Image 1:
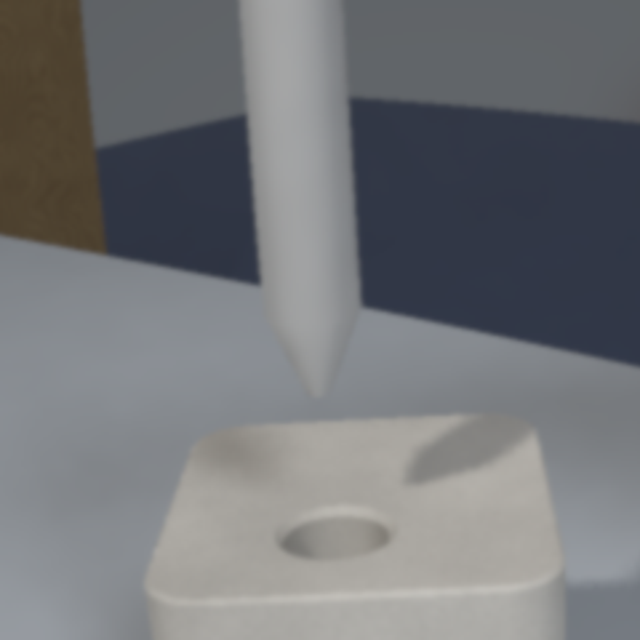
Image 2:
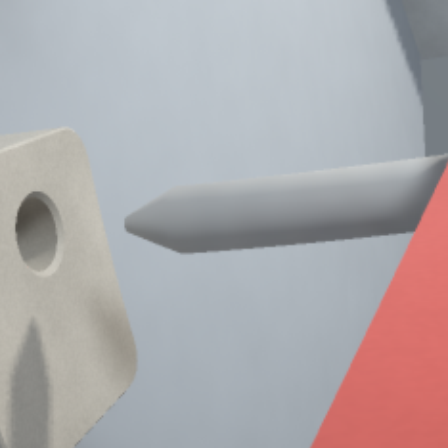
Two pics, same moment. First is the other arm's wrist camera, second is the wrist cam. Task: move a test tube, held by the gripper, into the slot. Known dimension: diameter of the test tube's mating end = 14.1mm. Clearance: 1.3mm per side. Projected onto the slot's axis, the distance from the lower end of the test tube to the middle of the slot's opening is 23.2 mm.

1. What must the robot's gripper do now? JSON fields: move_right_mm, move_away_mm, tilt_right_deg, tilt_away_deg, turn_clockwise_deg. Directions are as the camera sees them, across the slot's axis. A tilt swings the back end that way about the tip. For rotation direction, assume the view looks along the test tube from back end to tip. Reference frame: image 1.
{"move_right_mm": 0.8, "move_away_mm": 0.5, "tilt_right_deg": 0, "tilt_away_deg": 0, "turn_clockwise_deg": 0}
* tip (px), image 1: (319, 392)
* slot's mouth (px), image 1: (335, 531)
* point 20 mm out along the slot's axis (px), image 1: (325, 411)
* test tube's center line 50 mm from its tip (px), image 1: (294, 54)
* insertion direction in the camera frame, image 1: [0.04, 0.91, 0.41]
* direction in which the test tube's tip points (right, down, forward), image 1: [0.04, 0.91, 0.41]
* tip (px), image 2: (128, 224)
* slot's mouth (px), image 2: (40, 234)
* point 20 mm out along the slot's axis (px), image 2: (114, 229)
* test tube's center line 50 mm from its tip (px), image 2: (351, 202)
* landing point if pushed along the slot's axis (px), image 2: (42, 230)
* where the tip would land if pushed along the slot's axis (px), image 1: (330, 533)
